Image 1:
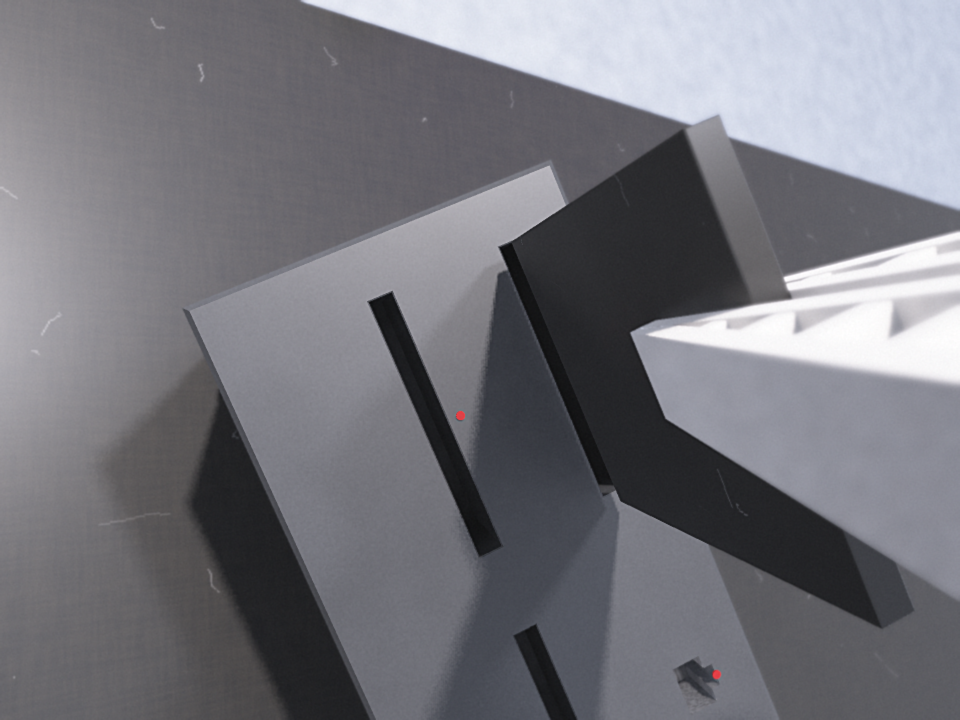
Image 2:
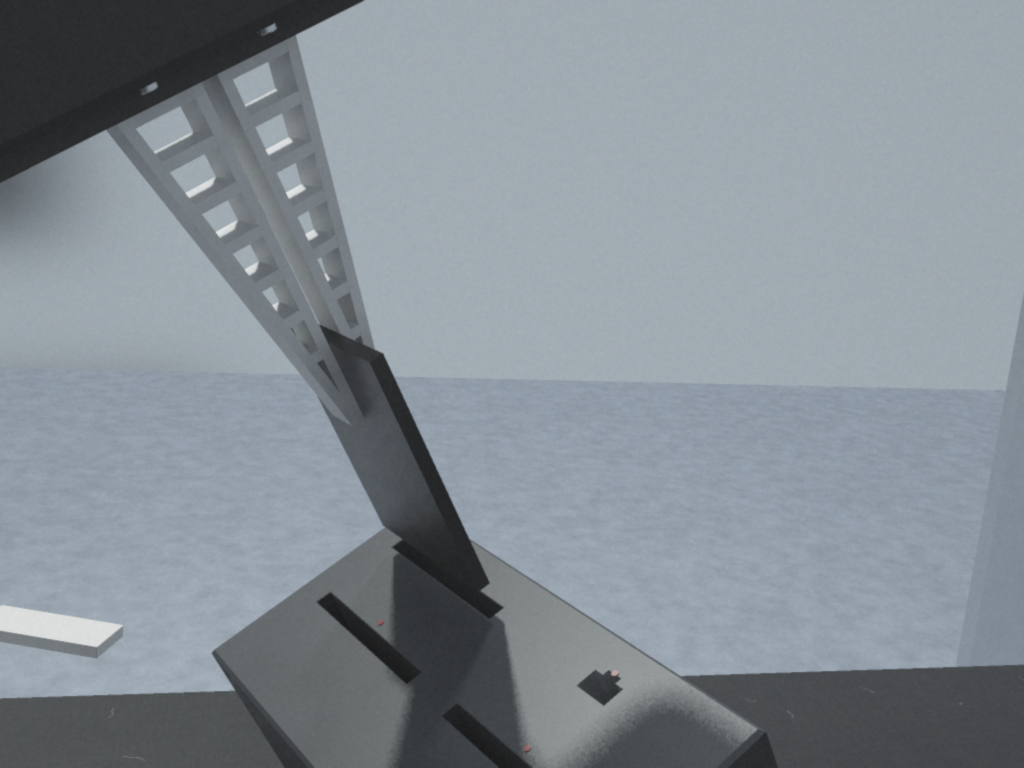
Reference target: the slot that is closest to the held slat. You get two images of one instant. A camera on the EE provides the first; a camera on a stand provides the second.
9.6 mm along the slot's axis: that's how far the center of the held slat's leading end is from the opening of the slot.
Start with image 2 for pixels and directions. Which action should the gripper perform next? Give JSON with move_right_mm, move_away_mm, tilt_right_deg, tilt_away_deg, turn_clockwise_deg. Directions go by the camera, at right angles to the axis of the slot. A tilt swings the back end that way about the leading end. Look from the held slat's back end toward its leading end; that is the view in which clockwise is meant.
{"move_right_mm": 0.0, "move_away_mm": -0.2, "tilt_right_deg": 0, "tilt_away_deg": -1, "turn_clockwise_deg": 0}
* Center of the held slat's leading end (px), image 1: x=575, y=368
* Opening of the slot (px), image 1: x=562, y=368
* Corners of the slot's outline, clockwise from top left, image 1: x=499, y=247, x=521, y=238, x=624, y=486, x=603, y=496
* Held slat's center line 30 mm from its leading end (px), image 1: x=626, y=370
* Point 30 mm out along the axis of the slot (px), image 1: x=608, y=372
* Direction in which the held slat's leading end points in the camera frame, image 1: [-0.18, 0.00, 0.98]
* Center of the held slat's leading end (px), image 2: x=433, y=553
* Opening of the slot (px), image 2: x=444, y=575
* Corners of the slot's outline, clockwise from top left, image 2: x=391, y=547, x=404, y=537, x=503, y=607, x=489, y=618
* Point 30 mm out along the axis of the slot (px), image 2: x=410, y=504
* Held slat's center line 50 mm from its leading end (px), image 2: x=372, y=428
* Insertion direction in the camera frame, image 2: [0.33, 0.81, 0.48]
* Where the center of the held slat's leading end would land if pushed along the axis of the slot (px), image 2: x=444, y=575
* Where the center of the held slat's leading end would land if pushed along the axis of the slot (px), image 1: x=562, y=367
